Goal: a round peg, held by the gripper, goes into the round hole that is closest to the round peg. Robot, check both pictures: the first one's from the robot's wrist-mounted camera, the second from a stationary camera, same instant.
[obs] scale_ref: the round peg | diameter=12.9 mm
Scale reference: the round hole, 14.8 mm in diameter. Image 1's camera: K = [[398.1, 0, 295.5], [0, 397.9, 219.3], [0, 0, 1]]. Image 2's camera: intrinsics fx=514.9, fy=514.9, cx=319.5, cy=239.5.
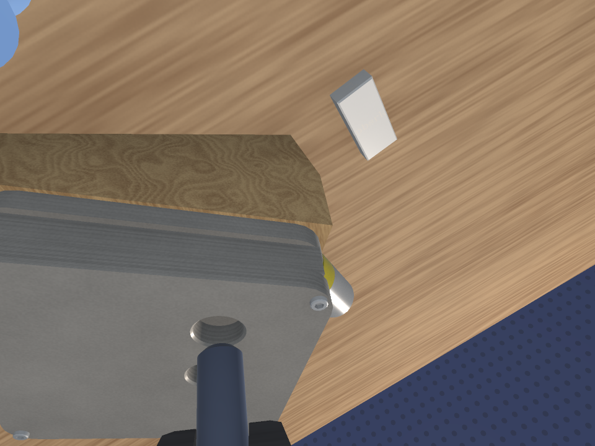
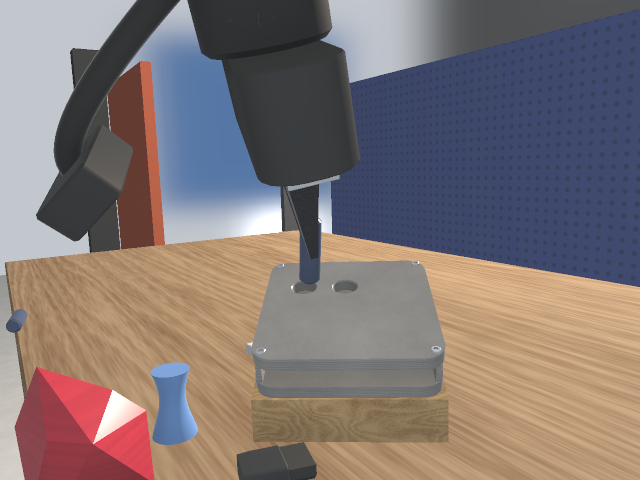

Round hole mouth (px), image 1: [218, 332]
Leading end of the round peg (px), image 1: [219, 350]
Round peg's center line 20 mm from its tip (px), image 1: [222, 423]
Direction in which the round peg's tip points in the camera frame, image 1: [-0.16, -0.72, 0.68]
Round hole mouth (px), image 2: [304, 287]
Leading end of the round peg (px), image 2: [309, 280]
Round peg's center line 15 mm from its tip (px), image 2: [310, 258]
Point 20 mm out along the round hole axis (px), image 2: [302, 258]
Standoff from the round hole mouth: 3.7 mm
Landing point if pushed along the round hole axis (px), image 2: [309, 286]
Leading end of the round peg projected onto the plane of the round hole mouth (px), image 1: [220, 339]

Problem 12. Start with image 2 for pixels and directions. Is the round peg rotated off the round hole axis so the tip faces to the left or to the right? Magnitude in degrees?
Left, 5°

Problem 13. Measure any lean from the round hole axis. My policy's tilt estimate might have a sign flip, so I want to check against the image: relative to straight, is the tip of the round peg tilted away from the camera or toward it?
The tip is tilted toward the camera.

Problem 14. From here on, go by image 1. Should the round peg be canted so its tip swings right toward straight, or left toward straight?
Right

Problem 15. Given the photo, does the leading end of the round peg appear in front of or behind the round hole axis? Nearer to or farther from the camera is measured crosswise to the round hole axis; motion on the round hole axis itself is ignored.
Behind

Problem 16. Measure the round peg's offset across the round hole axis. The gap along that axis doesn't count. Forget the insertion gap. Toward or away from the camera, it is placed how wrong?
Too far away from the camera

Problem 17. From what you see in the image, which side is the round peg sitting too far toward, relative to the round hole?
The right
